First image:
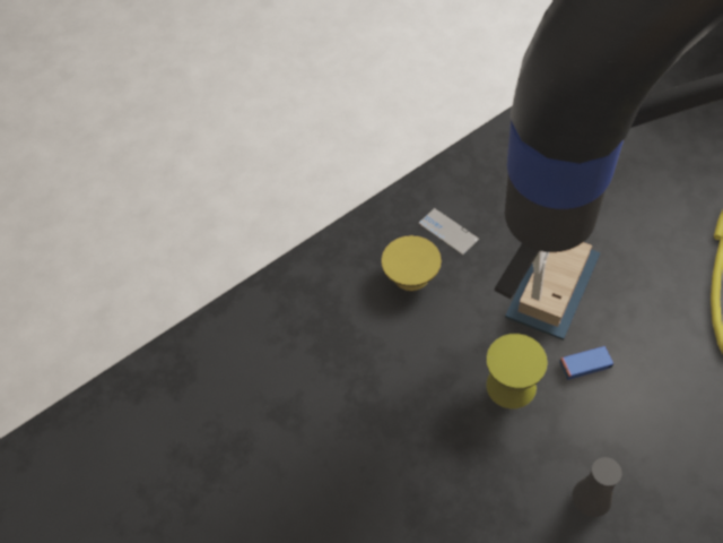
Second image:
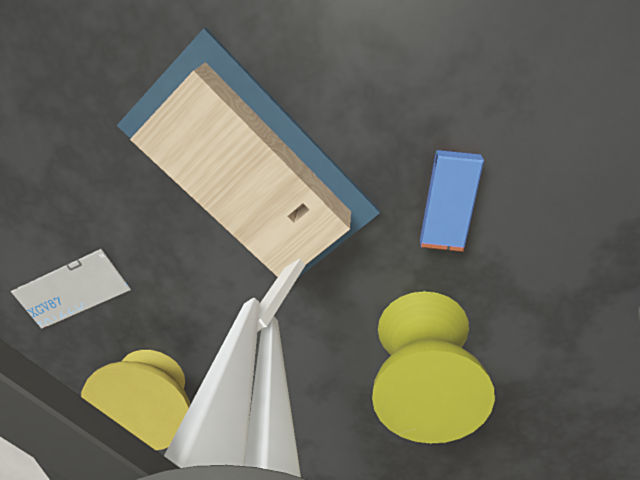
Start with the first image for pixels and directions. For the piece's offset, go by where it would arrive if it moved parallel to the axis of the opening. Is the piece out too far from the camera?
No

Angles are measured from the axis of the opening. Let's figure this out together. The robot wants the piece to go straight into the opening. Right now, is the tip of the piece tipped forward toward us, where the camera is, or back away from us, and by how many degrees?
Forward toward us, 9.6 degrees.

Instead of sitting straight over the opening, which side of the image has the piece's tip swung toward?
Right

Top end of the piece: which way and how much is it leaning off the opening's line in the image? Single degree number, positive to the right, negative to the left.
-4.0°

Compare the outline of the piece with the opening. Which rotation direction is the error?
Clockwise

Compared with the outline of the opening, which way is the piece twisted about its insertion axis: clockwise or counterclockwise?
It's twisted clockwise.

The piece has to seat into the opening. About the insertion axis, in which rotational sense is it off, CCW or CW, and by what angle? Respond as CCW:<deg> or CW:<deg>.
CW:6.0

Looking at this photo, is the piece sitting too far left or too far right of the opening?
It's sitting too far left.

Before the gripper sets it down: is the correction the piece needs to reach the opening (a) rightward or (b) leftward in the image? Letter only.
a
